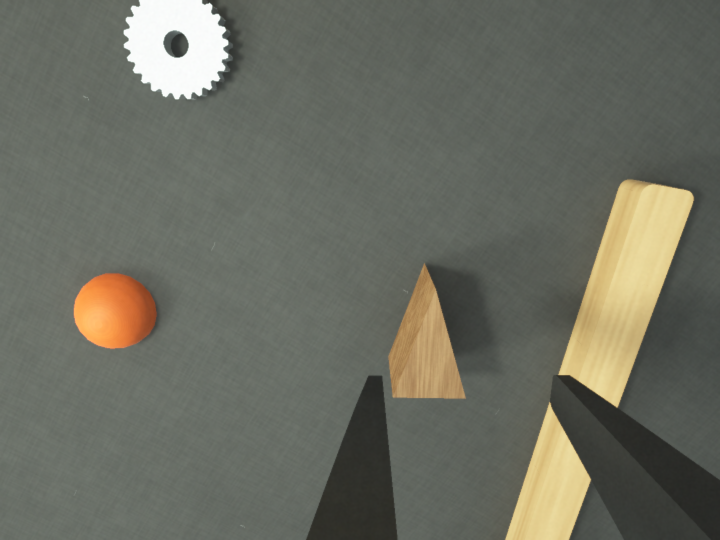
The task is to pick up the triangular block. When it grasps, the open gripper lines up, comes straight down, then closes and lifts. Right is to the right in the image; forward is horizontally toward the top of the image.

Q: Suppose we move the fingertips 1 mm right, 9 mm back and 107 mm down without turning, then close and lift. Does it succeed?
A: Yes

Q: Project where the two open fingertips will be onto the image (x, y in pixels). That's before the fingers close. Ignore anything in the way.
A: (375, 287) and (469, 287)

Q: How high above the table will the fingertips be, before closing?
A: 15 mm

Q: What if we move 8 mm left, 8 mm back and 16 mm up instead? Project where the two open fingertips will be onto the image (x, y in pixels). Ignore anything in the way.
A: (350, 452) and (538, 452)

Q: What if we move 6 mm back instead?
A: (381, 408) and (548, 408)

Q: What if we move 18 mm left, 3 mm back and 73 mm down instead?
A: (328, 302) and (438, 301)

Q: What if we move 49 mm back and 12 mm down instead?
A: (378, 510) and (520, 510)
